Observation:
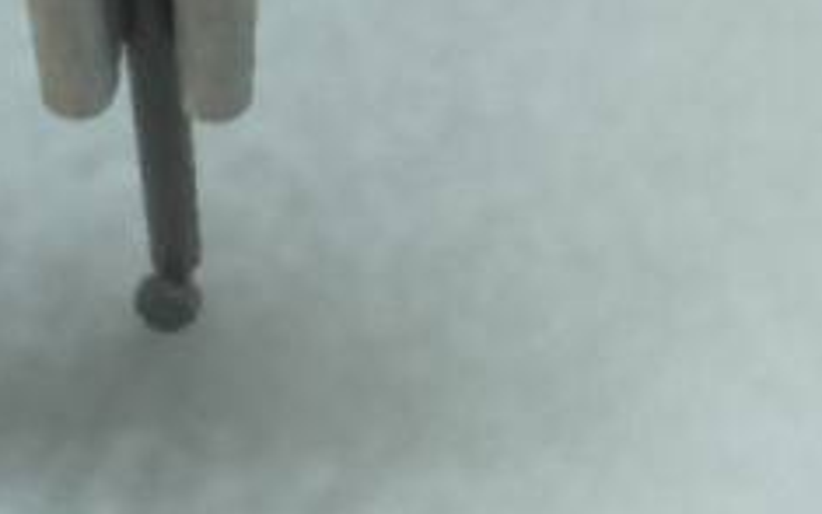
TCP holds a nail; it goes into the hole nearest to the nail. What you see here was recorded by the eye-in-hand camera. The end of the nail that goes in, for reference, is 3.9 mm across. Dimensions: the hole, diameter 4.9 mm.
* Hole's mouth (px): (168, 300)
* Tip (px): (179, 284)
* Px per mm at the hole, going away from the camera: 12.2
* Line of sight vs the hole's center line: 19°
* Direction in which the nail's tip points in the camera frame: [-0.05, 0.49, 0.87]
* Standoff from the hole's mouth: 0.2 mm
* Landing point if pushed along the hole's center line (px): (179, 285)
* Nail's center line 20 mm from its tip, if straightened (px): (188, 189)
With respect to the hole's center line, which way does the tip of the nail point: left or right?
Right
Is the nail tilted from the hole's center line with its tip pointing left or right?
Right
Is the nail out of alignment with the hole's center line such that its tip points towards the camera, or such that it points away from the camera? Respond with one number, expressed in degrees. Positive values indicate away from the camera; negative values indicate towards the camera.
-3
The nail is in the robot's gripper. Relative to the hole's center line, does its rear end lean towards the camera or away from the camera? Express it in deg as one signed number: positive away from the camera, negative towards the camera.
3
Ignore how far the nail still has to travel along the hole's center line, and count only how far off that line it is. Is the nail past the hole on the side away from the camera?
Yes
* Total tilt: 5°
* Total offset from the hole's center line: 1.5 mm
